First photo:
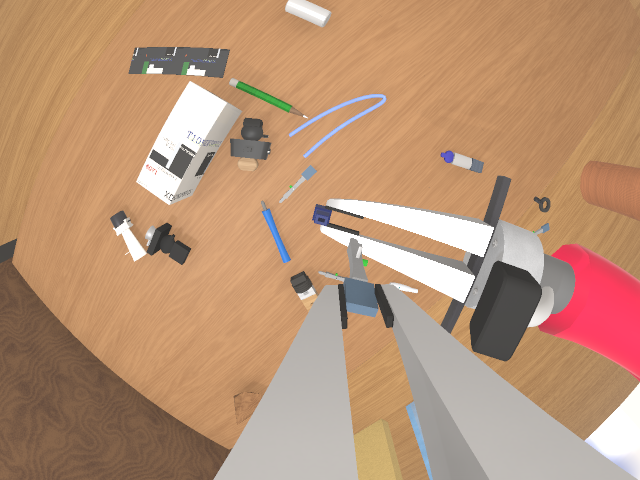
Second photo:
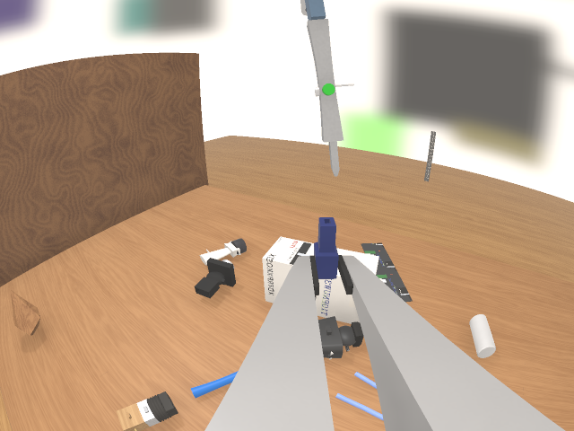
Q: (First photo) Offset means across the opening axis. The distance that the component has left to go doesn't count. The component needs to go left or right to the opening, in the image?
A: Left
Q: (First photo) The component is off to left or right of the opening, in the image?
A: Right
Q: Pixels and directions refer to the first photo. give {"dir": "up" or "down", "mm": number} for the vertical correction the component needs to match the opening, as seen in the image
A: {"dir": "up", "mm": 5}
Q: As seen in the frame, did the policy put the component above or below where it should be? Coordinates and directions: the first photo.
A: Below
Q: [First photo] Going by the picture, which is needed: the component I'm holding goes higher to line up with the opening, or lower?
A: higher
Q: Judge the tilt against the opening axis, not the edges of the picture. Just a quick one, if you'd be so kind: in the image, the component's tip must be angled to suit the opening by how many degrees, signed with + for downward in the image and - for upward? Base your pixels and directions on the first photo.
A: +7°
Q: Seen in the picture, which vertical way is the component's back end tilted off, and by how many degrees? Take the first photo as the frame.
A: Down, 7°
